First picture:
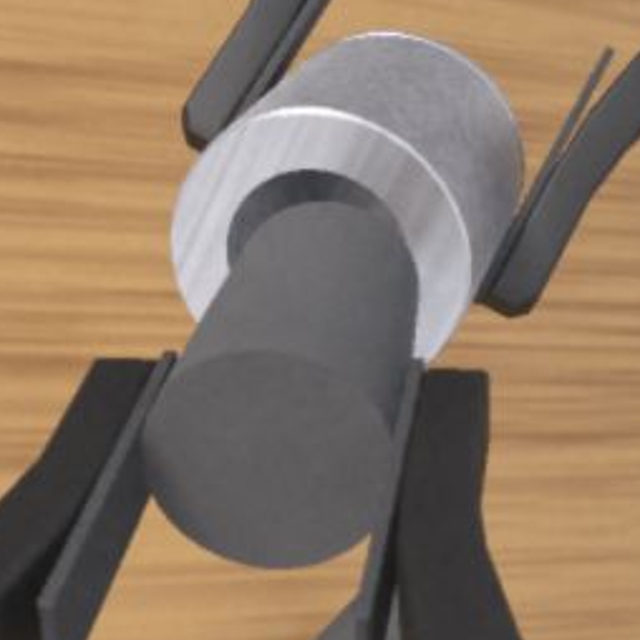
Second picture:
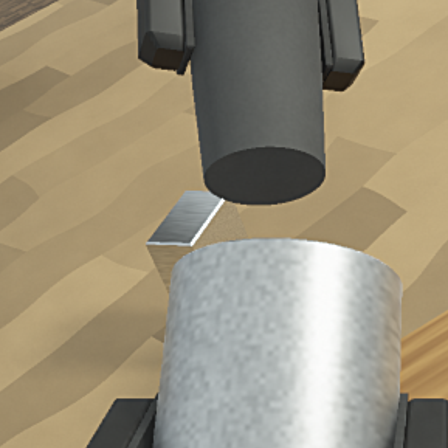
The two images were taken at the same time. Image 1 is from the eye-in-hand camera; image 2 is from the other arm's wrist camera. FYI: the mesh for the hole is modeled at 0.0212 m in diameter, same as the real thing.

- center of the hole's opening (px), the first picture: [317, 259]
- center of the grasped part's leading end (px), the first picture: [329, 284]
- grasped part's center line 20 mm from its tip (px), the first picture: [295, 383]
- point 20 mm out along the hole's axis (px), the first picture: [262, 330]
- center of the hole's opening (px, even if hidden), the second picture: [288, 281]
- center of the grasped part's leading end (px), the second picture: [265, 177]
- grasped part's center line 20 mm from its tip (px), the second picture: [256, 68]
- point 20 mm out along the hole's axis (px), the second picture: [295, 164]
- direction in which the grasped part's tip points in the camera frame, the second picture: [0.13, 0.91, -0.40]
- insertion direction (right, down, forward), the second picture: [-0.01, 0.93, -0.37]
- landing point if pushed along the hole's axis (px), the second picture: [258, 268]
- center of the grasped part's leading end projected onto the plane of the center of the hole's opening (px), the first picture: [366, 233]
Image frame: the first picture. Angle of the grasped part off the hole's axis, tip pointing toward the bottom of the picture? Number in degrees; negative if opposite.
-5
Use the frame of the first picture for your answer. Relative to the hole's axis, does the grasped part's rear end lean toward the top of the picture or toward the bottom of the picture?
down
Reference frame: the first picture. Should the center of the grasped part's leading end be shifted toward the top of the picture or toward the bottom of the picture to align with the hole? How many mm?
down, 3 mm
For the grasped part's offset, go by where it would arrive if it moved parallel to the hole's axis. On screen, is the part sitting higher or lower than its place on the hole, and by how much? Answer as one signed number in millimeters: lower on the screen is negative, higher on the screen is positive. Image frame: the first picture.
+3 mm
